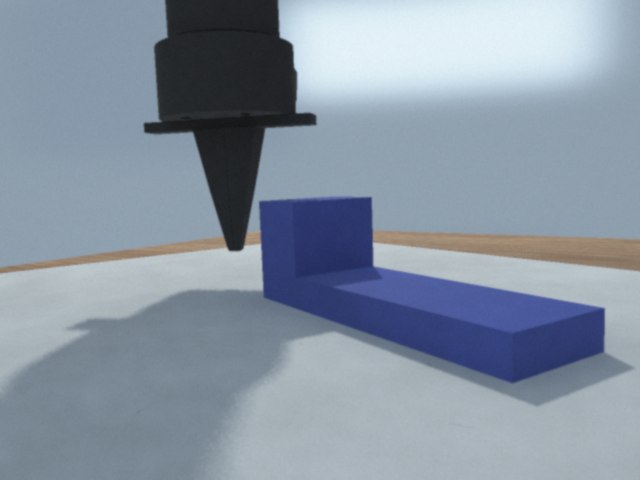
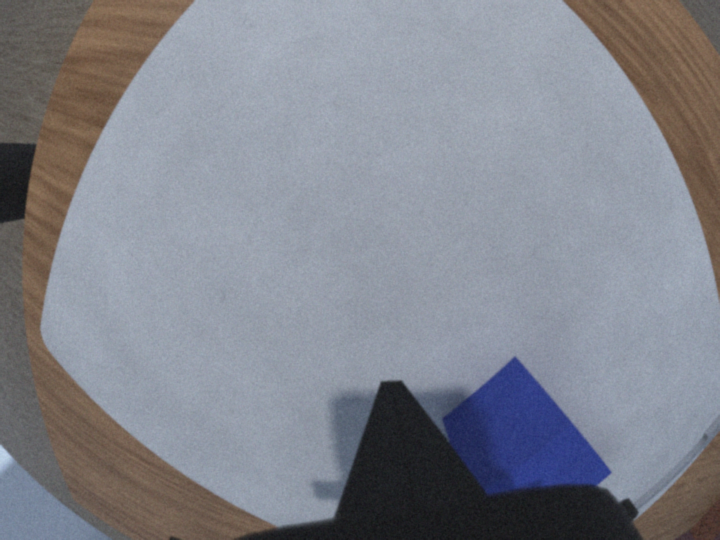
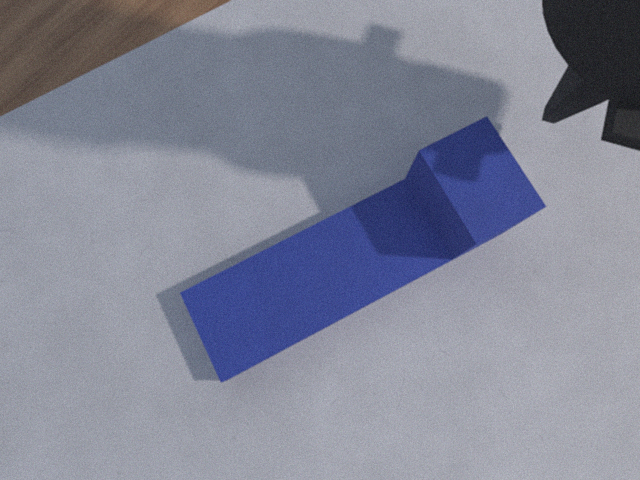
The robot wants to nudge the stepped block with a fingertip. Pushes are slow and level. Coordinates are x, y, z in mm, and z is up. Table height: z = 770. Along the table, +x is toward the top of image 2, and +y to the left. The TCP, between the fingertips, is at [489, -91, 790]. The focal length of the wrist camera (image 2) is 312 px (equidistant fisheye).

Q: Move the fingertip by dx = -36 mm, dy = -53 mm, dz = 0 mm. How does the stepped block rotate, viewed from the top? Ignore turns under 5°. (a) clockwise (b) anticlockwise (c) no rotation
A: c

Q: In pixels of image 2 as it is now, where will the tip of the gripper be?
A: [501, 439]

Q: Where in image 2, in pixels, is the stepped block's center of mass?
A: [542, 454]

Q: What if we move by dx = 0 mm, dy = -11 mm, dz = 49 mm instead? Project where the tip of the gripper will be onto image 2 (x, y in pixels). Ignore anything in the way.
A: [451, 492]

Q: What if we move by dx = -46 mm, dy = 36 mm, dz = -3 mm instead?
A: [305, 459]
